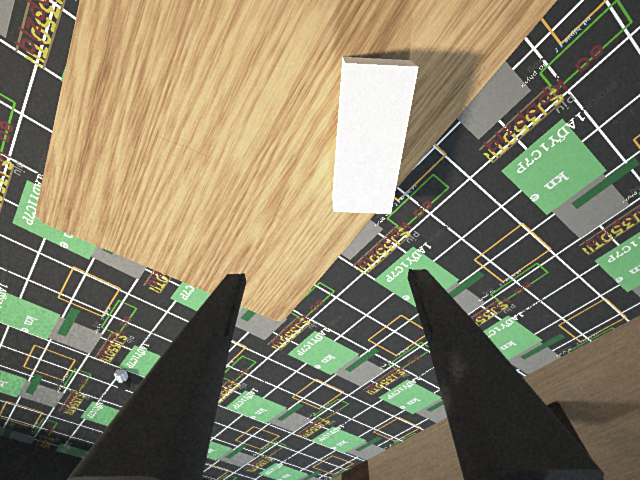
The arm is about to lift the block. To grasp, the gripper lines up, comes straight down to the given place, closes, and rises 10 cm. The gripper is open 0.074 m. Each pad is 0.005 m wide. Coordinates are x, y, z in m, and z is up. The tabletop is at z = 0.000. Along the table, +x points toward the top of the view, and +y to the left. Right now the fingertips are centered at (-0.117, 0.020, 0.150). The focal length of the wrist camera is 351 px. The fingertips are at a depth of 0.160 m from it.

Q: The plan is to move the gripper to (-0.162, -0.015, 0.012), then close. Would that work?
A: No.

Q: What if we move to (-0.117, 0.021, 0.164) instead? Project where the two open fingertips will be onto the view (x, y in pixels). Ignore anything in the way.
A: (238, 299) and (413, 295)

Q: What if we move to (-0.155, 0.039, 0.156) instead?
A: (215, 341) and (361, 338)

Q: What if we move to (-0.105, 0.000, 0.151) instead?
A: (288, 257) and (458, 253)

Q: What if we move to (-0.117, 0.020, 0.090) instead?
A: (263, 210) and (386, 207)

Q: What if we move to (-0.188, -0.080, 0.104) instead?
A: (417, 311) and (527, 308)

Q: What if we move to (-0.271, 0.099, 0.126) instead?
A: (173, 409) and (269, 407)

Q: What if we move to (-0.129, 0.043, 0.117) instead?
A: (217, 254) and (351, 251)

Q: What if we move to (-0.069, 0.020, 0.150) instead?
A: (230, 180) and (426, 174)
